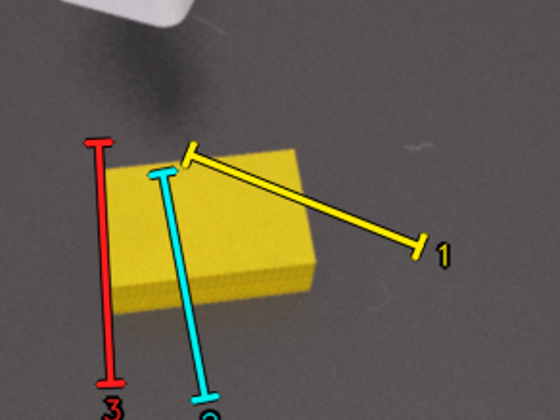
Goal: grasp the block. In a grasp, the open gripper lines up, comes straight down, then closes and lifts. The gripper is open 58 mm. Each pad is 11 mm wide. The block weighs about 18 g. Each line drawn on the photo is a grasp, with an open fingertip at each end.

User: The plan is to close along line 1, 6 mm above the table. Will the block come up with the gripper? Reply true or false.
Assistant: false
